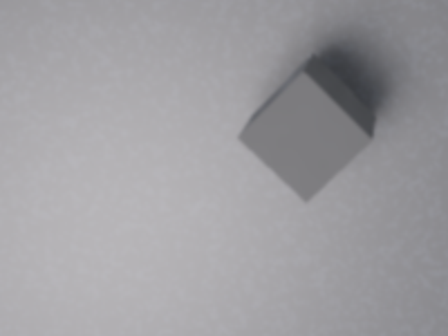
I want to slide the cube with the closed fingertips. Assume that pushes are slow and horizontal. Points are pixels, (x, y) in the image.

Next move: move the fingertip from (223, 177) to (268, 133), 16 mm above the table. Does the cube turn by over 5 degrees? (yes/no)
yes
